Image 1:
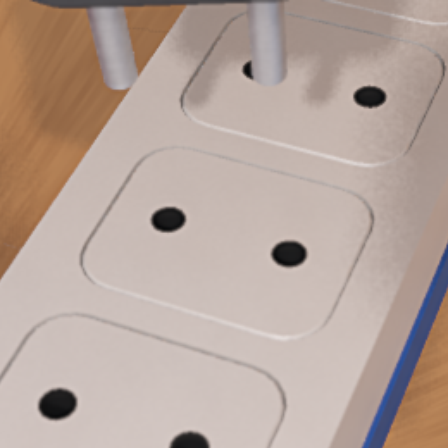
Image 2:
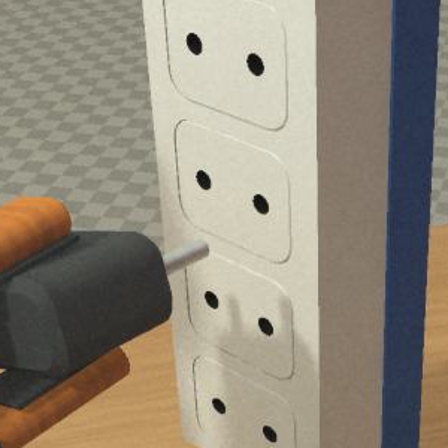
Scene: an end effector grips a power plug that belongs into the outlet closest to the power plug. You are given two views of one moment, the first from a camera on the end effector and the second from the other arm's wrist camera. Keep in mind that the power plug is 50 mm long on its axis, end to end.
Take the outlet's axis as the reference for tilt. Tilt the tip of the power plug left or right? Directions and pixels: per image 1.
Left
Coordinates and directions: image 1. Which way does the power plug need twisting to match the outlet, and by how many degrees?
Clockwise, 19°
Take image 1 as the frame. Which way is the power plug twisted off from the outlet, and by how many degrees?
Counterclockwise, 19°
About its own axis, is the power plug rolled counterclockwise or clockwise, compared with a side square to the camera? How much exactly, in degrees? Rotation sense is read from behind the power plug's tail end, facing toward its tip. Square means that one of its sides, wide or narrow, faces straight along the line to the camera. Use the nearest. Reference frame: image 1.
10 degrees clockwise
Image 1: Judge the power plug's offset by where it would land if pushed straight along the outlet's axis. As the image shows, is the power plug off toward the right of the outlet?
No
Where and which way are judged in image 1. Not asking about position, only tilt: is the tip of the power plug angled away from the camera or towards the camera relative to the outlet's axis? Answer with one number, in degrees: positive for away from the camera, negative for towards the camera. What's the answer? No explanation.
4
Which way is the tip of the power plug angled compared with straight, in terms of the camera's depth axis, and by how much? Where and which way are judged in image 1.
Away from the camera, 4°
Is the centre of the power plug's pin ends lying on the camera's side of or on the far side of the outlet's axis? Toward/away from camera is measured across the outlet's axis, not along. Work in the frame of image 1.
far side
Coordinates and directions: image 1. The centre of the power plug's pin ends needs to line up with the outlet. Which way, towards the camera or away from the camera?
towards
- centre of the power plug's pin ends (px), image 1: (195, 78)
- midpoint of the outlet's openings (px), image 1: (228, 236)
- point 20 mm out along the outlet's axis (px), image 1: (221, 123)
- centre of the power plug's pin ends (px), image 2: (175, 246)
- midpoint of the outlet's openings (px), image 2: (231, 192)
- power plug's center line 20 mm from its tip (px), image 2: (109, 277)
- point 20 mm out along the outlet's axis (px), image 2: (171, 224)
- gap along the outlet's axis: 23 mm
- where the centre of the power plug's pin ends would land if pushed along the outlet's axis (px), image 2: (245, 207)
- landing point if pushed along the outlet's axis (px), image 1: (206, 216)
